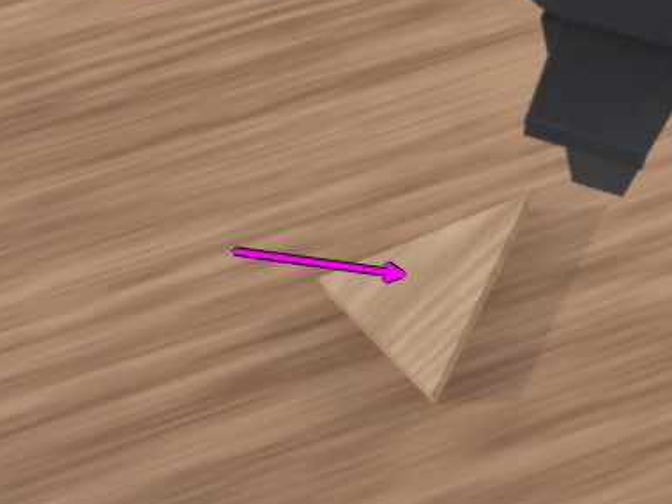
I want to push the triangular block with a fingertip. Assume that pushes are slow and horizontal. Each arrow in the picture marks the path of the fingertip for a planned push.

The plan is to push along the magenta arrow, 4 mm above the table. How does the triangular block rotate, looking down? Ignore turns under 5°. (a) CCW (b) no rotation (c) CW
a
